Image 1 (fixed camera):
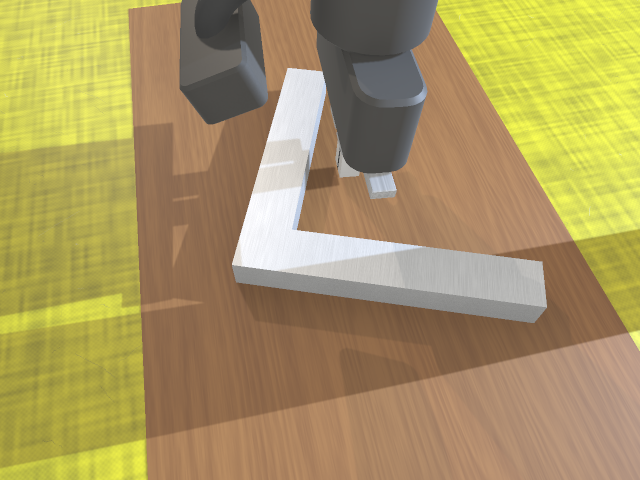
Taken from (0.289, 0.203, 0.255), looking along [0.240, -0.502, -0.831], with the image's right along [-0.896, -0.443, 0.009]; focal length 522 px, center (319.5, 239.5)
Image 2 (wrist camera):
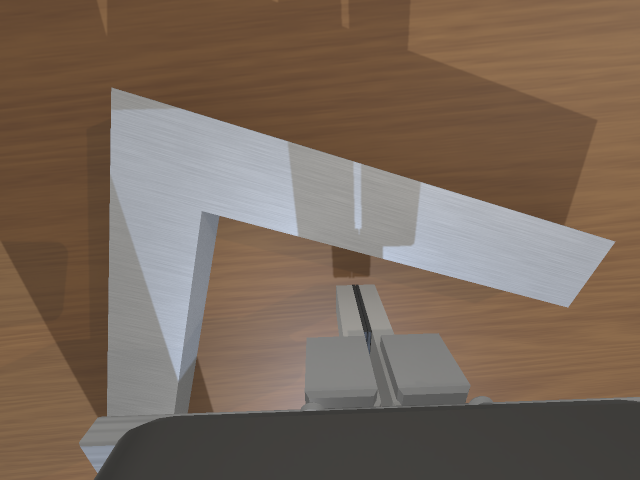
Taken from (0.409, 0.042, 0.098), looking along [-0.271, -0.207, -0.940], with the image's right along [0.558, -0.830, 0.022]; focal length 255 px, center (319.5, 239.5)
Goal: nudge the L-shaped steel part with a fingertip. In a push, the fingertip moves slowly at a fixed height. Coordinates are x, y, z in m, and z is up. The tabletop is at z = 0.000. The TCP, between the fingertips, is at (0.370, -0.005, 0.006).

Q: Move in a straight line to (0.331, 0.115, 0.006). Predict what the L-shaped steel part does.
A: It slides along with almost no turn.
